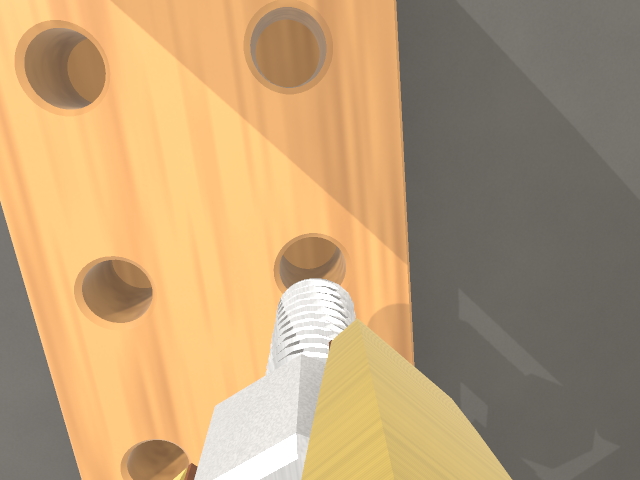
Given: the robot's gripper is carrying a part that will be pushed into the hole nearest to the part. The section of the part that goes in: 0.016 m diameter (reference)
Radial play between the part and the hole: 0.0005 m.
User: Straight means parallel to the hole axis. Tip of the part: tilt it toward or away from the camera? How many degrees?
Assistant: Away, 5.0°
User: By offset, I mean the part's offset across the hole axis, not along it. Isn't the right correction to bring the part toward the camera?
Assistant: No
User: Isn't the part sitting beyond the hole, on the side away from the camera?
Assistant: No
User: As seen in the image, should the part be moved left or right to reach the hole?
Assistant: Right
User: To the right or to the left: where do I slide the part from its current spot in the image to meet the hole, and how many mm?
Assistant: To the right, 0.8 mm
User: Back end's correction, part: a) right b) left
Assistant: a
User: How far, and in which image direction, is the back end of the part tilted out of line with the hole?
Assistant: 4.9° to the left
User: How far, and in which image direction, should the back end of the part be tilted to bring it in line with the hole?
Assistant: 4.9° to the right
